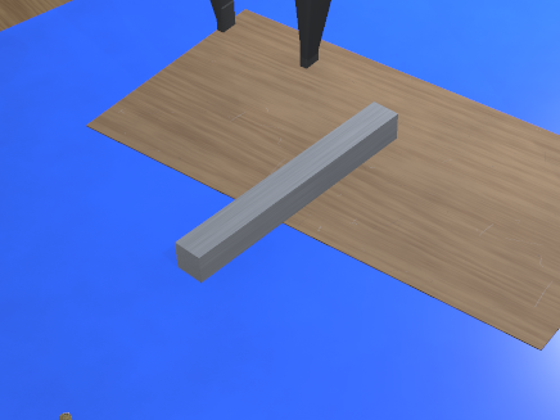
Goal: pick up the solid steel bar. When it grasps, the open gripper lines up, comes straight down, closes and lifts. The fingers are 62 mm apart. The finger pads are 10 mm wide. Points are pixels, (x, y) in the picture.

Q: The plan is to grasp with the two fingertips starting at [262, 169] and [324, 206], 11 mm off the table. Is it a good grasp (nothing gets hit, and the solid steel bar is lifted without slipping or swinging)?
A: Yes.
